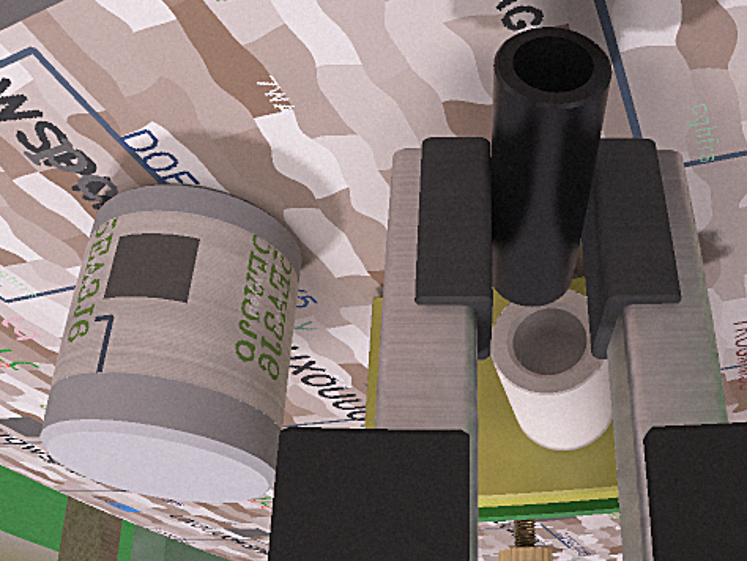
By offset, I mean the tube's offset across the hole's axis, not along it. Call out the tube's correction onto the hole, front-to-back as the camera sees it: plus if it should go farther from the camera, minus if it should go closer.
+0.9 mm

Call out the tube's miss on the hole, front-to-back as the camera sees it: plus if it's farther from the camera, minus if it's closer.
-0.9 mm

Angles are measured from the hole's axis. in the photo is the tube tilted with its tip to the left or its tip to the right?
left

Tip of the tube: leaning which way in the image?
Left

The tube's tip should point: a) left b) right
b
